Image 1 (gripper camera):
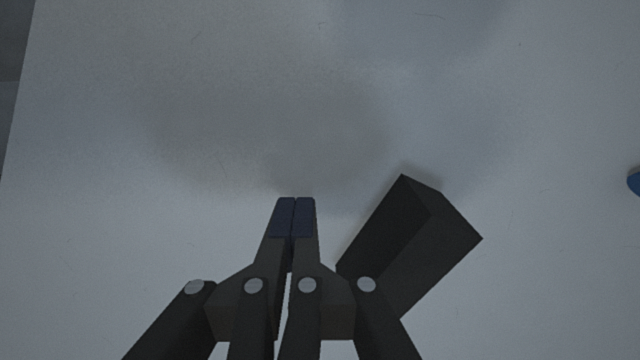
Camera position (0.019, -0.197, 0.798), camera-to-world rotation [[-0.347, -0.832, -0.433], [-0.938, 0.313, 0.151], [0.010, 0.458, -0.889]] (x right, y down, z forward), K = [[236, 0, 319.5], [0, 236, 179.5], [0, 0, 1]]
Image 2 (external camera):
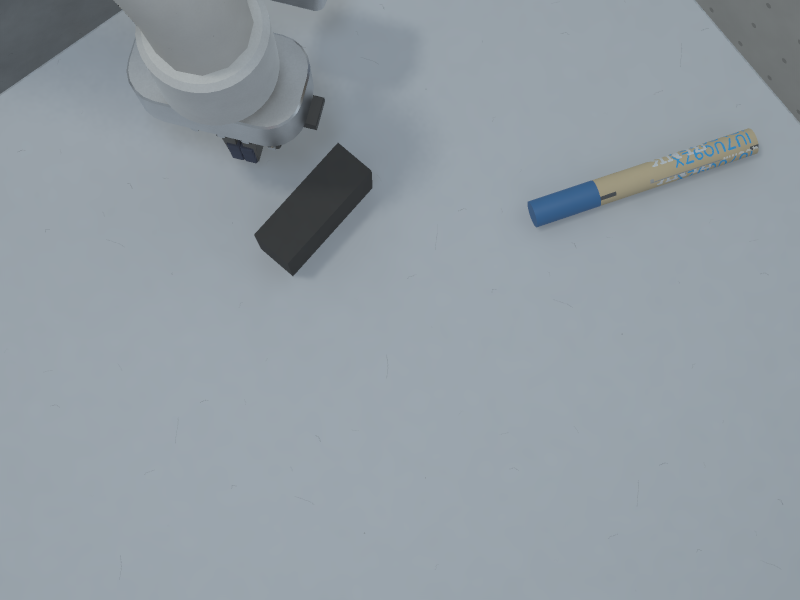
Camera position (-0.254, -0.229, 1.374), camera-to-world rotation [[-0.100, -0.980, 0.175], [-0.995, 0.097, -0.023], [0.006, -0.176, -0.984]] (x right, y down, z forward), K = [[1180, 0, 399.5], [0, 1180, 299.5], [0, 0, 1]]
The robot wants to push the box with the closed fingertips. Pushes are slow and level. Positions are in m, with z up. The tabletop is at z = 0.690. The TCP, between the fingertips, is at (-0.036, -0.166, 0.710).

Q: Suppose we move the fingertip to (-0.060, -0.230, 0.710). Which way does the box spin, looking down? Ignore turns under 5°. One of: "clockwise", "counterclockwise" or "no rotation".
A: clockwise

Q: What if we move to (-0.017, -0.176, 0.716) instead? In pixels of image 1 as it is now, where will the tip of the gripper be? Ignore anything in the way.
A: (299, 177)

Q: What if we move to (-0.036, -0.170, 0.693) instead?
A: (305, 191)

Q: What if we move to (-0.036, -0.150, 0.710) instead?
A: (263, 224)

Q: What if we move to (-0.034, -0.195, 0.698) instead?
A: (353, 177)

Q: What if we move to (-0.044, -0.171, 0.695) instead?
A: (313, 205)
